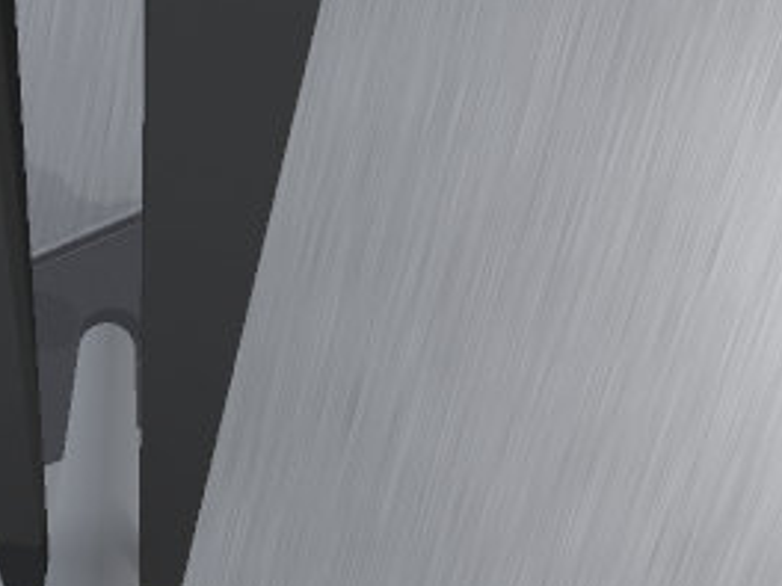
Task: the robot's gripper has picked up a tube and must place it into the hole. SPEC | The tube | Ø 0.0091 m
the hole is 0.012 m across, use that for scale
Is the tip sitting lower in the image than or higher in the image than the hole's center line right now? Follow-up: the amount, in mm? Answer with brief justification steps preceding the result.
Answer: Tip at (106, 351), hole at (112, 343)
Gap along the axis ≈ 14.3 mm
Pushed straight in, it lands at (107, 339)
Its miss has a component of 4.1 px toward the top of the picture
Scale that way ≈ 5.89 px/mm
Offset = 4.1 / 5.89 = 0.7 mm
Answer: 0.7 mm higher
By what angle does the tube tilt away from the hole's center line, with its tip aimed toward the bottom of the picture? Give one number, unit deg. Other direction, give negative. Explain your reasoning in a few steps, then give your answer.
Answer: Tip at (106, 351)
50 mm back along its center line: (102, 420)
If it were straight, that would be at (102, 403)
The difference has a component of 16.5 px toward the bottom of the picture
At about 7.36 px/mm, that's 16.5 / 7.36 = 2.2 mm
Its rear end leans asin(2.2 / 50) = 3° that way, so its tip points toward the top of the picture
Answer: -3
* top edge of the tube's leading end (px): (106, 323)
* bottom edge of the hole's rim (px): (113, 378)
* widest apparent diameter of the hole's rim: 70 px
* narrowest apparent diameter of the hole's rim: 69 px
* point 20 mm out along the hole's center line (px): (111, 360)
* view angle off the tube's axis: 11 degrees
